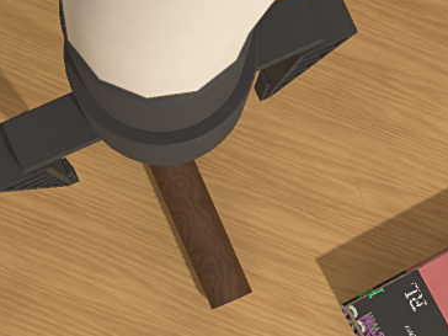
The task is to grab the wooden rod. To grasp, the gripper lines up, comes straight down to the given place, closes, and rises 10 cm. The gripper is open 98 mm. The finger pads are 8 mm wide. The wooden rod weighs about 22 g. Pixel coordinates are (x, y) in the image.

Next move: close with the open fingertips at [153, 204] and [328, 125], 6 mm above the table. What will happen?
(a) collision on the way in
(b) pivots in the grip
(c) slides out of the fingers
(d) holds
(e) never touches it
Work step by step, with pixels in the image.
Way in: clear.
The fingers overlap it by 16 mm from their tips.
Width at the pads: 23 mm
Once gripped, the pads press on it about 10° from head-on.
Weight: about 22 g
Center of mass: [193, 212], 13 mm horizontally from the middle of where it's gripped
The pads can hold that.
Answer: d
